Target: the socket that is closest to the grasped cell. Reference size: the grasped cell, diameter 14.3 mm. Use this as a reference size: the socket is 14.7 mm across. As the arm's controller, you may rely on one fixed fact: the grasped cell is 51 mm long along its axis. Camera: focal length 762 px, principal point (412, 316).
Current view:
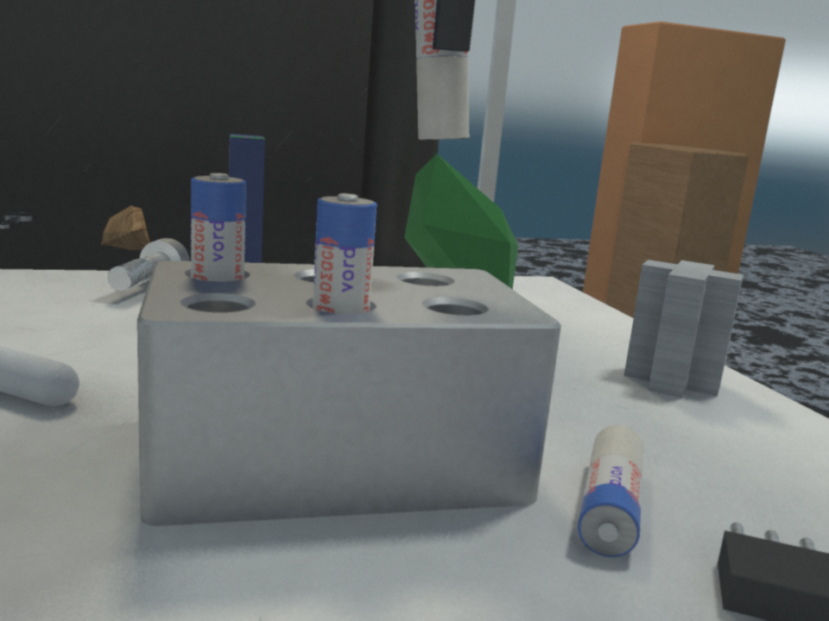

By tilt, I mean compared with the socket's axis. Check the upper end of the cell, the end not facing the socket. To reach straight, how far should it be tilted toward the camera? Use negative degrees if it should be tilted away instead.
2.1°
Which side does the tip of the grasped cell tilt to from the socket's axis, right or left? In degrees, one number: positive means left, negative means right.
-6.3
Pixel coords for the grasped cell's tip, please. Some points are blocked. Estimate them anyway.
(443, 139)
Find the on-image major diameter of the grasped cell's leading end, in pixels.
50
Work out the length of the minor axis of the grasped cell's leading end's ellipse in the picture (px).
1
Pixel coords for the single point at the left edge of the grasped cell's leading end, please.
(418, 139)
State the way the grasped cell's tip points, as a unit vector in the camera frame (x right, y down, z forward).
[0.03, 0.97, 0.23]
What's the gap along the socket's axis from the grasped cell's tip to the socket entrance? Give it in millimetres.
40.9 mm
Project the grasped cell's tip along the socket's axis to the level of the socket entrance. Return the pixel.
(430, 280)
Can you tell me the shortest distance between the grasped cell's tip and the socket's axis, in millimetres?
1.9
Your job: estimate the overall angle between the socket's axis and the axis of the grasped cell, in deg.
6.7
